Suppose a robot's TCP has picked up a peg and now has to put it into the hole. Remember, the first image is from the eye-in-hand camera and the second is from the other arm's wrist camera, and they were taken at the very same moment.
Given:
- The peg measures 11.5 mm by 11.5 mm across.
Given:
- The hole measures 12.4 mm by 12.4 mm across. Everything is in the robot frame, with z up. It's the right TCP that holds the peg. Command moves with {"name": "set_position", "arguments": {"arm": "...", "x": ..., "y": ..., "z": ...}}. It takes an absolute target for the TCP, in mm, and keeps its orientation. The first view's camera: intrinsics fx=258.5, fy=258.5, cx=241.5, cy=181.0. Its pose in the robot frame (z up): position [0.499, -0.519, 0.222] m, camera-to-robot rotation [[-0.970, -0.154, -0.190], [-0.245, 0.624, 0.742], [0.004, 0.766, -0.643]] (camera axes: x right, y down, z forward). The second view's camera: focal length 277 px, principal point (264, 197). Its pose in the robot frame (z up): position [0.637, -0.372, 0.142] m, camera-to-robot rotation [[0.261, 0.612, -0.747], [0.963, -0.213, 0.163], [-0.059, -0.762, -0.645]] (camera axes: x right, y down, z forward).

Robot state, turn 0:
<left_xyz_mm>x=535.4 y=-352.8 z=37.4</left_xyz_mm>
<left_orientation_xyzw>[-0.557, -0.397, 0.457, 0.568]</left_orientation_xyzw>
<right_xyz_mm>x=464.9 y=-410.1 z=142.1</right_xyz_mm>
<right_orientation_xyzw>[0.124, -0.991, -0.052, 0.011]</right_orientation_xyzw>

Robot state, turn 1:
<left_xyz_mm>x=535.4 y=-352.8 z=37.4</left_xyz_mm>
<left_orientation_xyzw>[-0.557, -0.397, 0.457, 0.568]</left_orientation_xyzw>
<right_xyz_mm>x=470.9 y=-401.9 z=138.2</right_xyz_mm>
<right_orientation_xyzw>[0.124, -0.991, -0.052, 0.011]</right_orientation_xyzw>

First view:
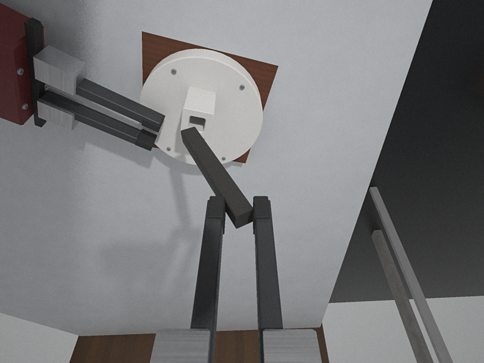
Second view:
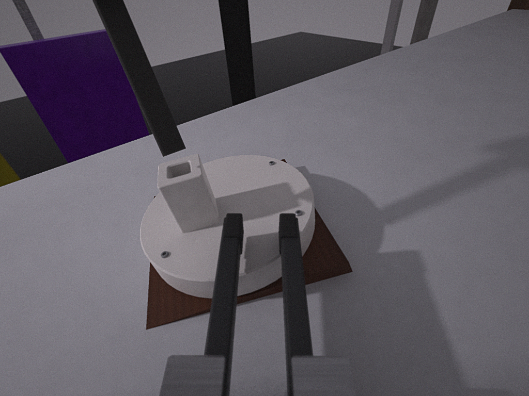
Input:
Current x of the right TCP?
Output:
470.9 mm

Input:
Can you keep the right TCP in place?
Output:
{"name": "set_position", "arguments": {"arm": "right", "x": 470.9, "y": -401.9, "z": 138.2}}

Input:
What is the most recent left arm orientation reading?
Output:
[-0.557, -0.397, 0.457, 0.568]
